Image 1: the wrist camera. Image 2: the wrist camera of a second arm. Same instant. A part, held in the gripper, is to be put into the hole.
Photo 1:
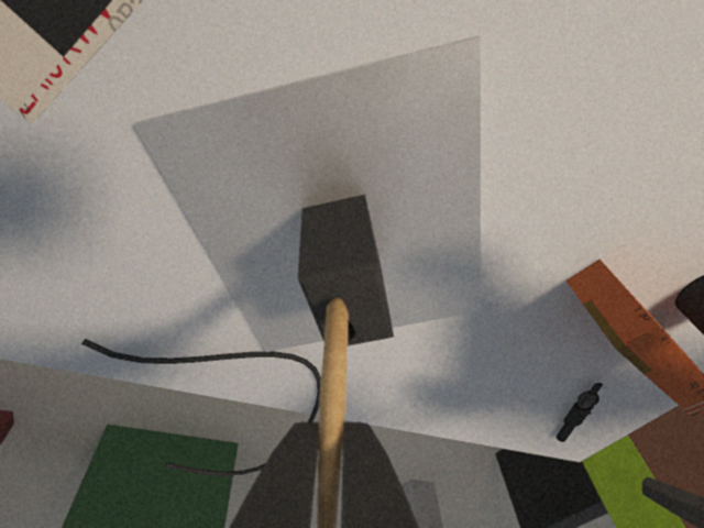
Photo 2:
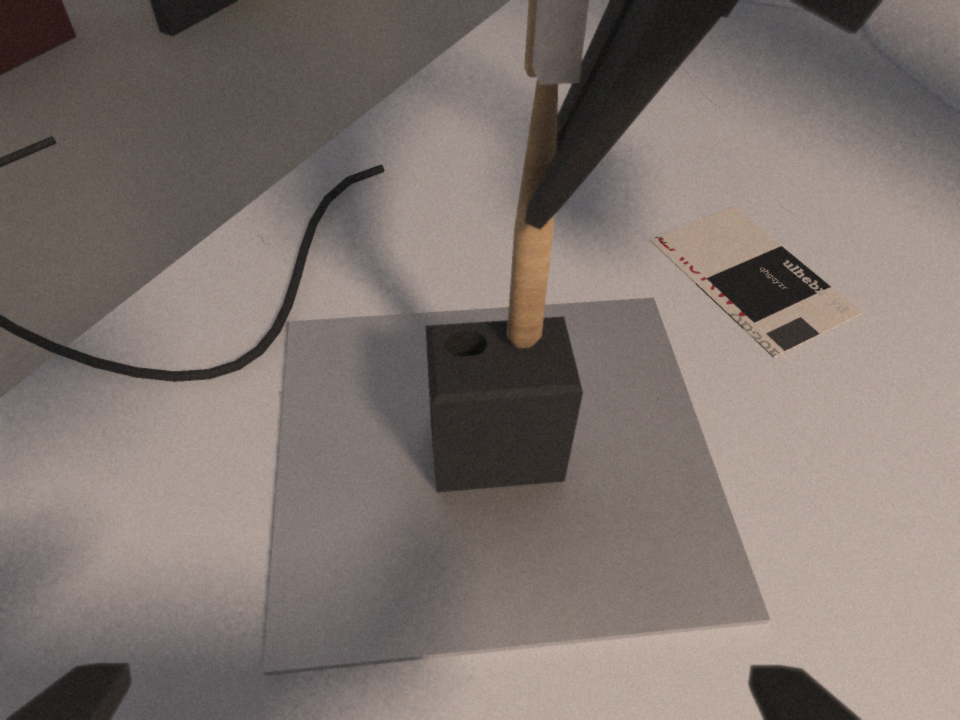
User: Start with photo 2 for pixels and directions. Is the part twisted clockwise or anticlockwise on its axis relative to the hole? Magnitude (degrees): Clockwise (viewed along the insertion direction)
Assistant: 2° anticlockwise
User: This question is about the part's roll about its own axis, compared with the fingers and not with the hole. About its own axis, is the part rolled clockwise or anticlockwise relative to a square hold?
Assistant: anticlockwise
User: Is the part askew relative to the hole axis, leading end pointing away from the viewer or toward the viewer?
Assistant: toward
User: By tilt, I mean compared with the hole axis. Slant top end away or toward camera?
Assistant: toward
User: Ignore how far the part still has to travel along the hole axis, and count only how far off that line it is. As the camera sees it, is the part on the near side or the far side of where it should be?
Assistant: the far side
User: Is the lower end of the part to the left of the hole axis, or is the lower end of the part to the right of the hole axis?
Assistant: right
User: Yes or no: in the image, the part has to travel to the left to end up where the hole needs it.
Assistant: Yes
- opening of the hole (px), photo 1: (343, 331)
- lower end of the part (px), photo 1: (337, 303)
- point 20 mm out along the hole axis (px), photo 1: (345, 369)
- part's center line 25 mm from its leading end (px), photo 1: (335, 352)
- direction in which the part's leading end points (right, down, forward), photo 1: [0.01, -0.64, 0.77]
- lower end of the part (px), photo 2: (523, 342)
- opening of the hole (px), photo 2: (466, 343)
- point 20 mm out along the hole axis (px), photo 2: (466, 300)
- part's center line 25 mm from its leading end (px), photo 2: (528, 283)
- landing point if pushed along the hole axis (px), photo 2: (523, 343)
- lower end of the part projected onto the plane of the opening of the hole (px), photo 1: (337, 303)
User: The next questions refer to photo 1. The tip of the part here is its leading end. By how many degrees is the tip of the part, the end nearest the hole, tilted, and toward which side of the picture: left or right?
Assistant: 4° to the right
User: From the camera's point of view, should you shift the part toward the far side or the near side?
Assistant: The far side
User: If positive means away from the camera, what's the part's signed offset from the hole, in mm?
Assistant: -18 mm
